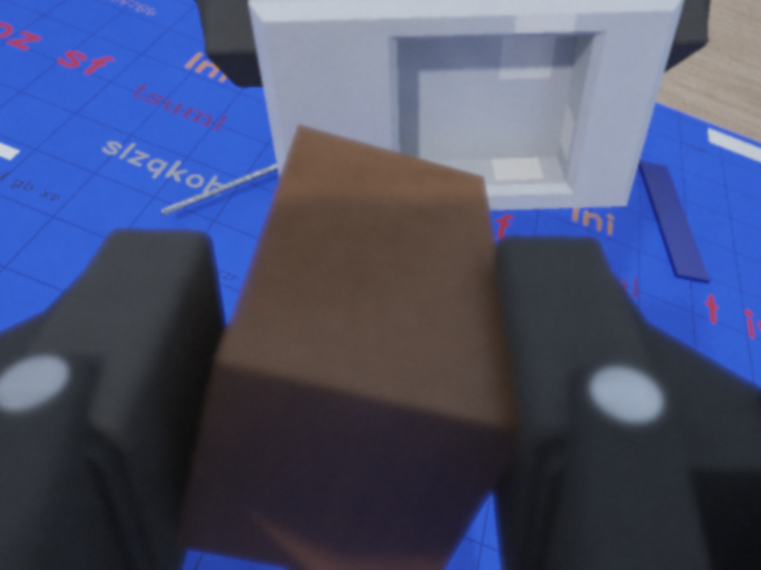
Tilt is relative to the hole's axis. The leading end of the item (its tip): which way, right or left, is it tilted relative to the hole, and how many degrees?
Right, 2°
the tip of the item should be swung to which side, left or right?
left
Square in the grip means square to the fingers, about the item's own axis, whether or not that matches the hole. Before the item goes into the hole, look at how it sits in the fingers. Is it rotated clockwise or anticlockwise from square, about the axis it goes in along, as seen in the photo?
It's rotated clockwise from square.
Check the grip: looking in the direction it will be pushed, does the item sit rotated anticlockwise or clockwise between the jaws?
It sits rotated clockwise between the jaws.
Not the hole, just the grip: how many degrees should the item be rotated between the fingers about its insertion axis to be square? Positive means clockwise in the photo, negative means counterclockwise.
-17°
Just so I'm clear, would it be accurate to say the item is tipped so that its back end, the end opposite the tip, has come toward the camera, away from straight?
Yes
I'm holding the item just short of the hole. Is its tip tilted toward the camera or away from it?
Away from the camera.
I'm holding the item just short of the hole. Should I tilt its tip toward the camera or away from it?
Toward the camera.
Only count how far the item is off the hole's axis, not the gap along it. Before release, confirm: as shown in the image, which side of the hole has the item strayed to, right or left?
Left
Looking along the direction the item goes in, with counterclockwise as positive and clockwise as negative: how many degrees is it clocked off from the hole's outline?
-18°
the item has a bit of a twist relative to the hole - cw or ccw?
cw
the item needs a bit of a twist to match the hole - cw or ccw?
ccw
